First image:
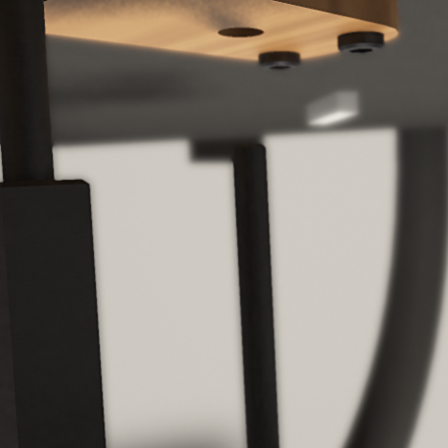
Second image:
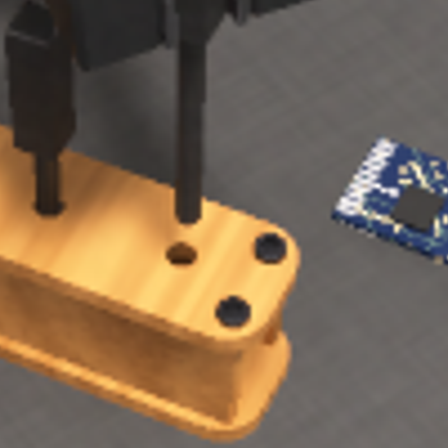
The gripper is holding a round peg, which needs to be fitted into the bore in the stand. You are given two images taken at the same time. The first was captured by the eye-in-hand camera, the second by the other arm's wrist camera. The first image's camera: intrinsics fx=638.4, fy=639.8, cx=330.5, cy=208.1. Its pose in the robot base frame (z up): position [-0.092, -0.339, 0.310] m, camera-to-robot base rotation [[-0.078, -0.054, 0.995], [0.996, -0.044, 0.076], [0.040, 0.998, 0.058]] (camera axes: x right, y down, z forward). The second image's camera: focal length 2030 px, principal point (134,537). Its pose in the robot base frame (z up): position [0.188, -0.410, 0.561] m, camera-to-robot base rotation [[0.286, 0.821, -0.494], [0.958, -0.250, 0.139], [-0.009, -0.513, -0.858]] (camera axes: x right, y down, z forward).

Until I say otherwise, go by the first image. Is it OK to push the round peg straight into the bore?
Not yet. Move the round peg 2.6 mm nearer to the camera. Then push it straight in.
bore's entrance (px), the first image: (240,32)
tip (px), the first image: (249,145)
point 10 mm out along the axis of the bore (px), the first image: (245,119)
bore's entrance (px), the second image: (181,255)
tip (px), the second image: (188,216)
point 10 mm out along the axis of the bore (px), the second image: (182,216)
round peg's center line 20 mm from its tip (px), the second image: (190,132)
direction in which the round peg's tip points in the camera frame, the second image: [0.01, 0.51, 0.86]
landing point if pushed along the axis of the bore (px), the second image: (187,266)
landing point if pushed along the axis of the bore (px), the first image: (244,37)
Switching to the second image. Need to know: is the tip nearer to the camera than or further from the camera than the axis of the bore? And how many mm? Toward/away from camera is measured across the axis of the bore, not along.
2.4 mm nearer
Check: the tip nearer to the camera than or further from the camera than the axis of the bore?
nearer
